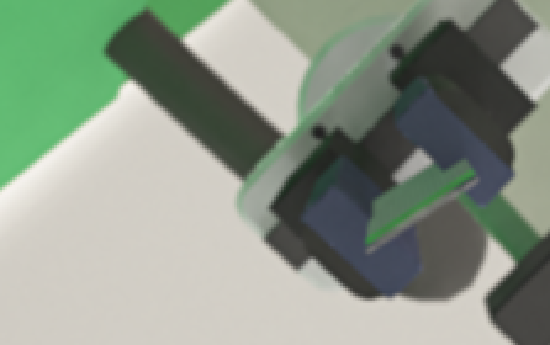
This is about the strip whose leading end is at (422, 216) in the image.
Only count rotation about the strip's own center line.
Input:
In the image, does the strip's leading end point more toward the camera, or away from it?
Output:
toward
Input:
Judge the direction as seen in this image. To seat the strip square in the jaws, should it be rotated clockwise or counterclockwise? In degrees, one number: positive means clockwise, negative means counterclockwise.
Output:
-12.1
